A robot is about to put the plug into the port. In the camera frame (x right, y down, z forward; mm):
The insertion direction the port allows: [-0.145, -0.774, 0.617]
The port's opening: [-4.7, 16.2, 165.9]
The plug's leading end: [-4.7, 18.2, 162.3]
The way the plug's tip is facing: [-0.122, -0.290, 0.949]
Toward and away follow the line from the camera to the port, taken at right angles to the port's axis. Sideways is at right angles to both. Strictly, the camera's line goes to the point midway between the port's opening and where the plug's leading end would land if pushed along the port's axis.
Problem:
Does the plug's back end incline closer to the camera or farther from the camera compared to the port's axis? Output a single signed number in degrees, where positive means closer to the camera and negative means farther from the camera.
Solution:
34

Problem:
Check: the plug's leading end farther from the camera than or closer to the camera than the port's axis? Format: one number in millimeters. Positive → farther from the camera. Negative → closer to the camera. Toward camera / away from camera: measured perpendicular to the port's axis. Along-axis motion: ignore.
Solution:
-1.6

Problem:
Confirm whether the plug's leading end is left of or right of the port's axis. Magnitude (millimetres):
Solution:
left, 0.5 mm
